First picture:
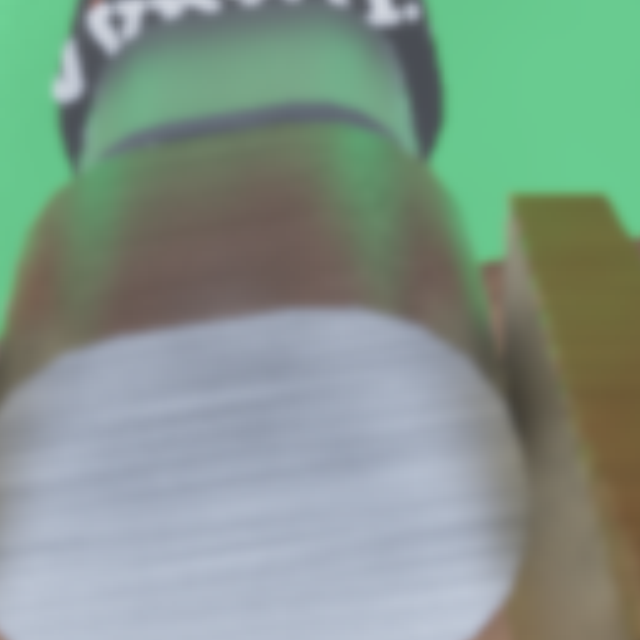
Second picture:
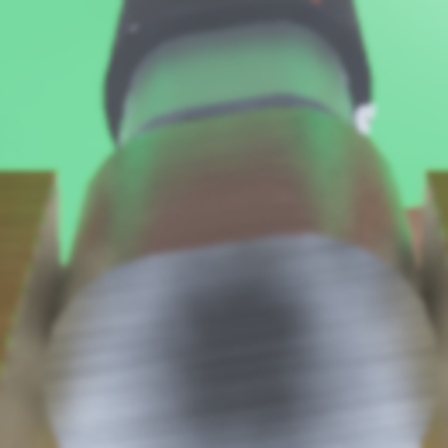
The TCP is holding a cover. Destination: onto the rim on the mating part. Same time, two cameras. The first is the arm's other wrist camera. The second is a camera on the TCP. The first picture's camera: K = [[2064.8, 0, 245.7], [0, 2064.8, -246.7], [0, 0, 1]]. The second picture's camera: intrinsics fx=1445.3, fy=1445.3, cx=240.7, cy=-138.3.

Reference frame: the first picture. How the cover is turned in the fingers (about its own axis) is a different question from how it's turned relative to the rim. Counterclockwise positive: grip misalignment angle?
+10°

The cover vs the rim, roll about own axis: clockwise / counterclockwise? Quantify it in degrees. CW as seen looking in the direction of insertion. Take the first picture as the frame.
0°

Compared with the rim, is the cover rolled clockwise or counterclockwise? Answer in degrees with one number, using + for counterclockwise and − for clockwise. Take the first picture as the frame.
0

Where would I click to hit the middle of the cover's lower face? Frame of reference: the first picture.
[246, 295]

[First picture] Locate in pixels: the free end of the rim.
[249, 226]

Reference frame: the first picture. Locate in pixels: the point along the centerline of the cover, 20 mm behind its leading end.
[246, 481]

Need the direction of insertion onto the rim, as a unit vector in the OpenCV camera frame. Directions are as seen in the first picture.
[0.00, -0.24, 0.97]

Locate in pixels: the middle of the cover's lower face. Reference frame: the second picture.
[241, 228]

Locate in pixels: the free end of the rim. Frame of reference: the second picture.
[238, 182]

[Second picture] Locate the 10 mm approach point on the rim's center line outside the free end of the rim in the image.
[239, 233]

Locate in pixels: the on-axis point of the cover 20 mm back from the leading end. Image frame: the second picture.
[241, 357]

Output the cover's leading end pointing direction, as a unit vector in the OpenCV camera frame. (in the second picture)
[0.00, -0.24, 0.97]

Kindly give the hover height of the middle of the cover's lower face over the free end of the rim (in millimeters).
9 mm

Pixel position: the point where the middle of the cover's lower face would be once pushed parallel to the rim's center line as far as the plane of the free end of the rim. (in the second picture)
[240, 181]

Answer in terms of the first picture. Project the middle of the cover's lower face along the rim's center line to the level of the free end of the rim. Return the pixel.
[246, 227]
